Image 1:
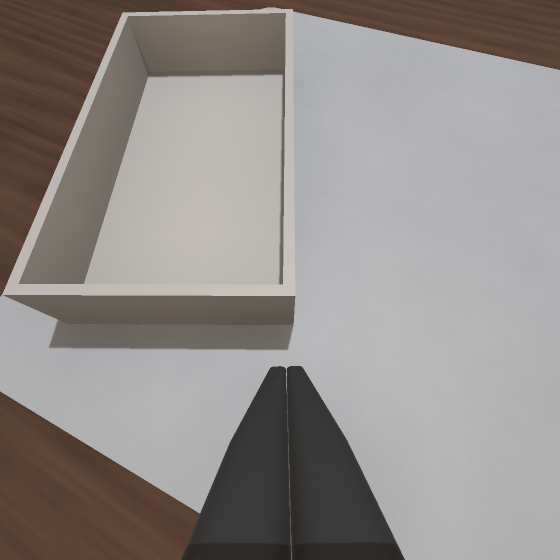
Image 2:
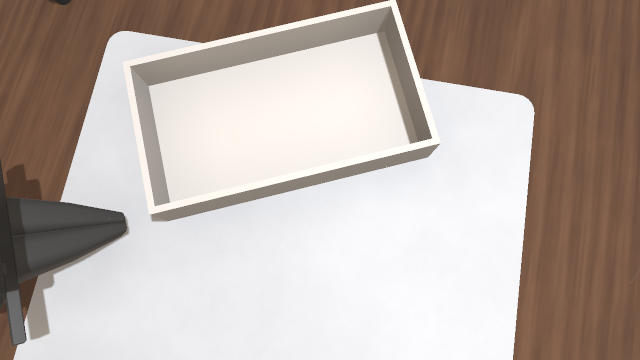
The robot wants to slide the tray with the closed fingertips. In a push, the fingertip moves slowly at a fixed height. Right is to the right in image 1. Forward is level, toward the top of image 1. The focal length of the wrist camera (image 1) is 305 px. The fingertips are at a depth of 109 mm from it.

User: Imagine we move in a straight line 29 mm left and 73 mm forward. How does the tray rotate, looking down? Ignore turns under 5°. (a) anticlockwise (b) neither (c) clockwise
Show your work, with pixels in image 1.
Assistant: The push goes from (286, 382) to (221, 216).
In image 1, it goes mostly up.
The center of mass is at (198, 154).
The push's line passes through the center of mass.
Pushing up, through the center of mass, slides it with almost no turn.
Answer: b
